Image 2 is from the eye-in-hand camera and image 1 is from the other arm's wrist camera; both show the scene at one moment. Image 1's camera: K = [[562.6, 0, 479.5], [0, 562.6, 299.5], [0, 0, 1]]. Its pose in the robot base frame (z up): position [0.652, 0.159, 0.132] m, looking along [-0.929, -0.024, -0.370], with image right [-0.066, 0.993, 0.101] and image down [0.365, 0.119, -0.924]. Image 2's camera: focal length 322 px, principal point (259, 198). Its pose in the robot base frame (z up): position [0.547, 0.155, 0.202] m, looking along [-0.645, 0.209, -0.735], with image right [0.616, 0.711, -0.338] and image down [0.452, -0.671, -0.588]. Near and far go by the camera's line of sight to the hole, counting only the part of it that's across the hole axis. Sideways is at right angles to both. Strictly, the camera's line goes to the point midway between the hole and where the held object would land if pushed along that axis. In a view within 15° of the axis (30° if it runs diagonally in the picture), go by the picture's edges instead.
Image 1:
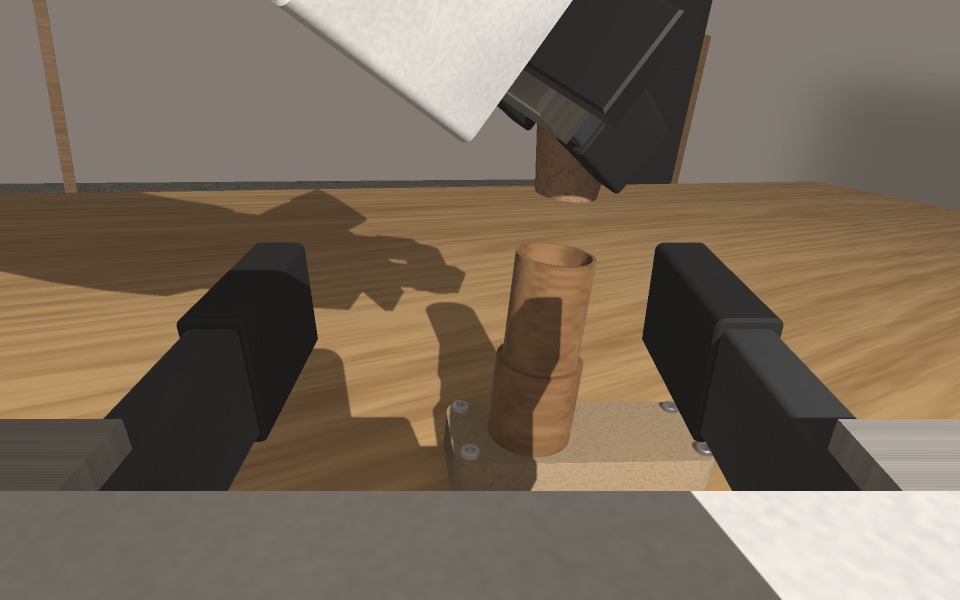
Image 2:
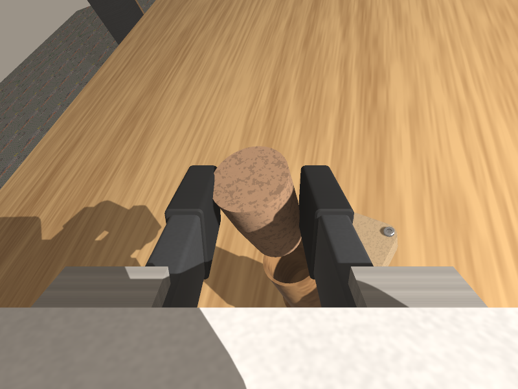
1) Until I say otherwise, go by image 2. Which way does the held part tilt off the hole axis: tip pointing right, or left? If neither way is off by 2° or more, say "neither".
neither
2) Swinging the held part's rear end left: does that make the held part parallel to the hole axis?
yes
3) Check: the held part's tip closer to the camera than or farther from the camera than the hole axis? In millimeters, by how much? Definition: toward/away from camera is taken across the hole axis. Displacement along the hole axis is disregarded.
0.0 mm
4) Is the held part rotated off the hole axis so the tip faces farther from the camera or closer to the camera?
farther
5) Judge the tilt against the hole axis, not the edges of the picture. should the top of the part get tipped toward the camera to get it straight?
no
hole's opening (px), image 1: (556, 254)
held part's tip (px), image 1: (565, 193)
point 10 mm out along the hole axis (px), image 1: (560, 223)
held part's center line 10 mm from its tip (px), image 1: (571, 160)
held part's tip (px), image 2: (277, 234)
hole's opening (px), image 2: (291, 257)
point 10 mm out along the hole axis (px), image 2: (284, 246)
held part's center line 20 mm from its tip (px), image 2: (263, 206)
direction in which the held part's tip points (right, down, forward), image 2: [0.29, 0.56, 0.78]
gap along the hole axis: 19.6 mm
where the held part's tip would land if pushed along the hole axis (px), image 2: (291, 257)
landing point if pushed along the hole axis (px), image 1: (556, 254)
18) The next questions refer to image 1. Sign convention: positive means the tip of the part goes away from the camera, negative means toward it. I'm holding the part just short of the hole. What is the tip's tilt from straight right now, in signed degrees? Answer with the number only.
4
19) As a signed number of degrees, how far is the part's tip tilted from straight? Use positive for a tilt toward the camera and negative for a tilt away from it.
-4°
